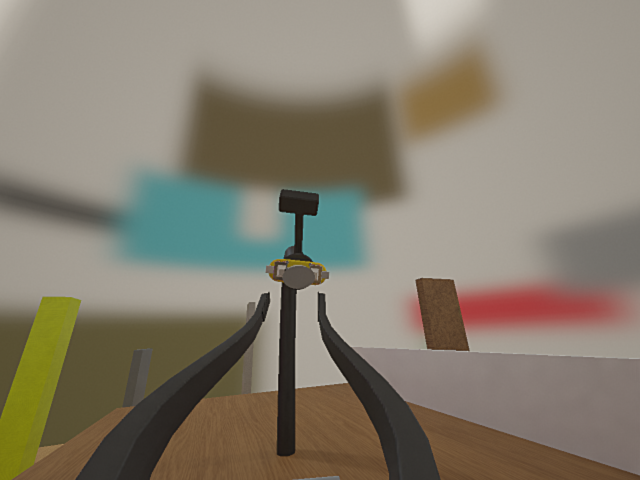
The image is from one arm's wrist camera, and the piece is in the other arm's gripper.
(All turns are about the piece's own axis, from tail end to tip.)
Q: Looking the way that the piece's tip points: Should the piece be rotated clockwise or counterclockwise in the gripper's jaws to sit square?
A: Counterclockwise
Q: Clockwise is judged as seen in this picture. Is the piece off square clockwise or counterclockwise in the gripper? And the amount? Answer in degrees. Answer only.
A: 6° counterclockwise
